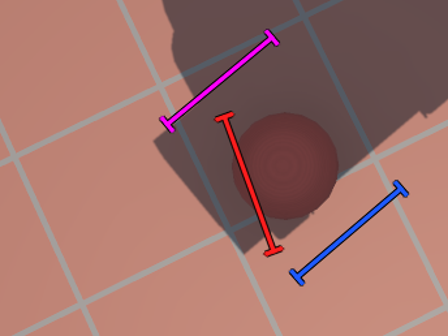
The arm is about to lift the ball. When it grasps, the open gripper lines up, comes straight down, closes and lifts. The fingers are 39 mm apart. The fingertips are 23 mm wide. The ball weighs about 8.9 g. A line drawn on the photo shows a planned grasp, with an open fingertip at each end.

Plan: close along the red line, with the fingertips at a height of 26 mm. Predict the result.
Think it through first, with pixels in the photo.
Open fingertips: (224, 116) and (273, 251)
Way in: clear.
The fingers overlap it by 5 mm from their tips.
They meet a corner or a slope.
That's too steep for friction to hold.
Answer: It slips out of the fingers as they lift.
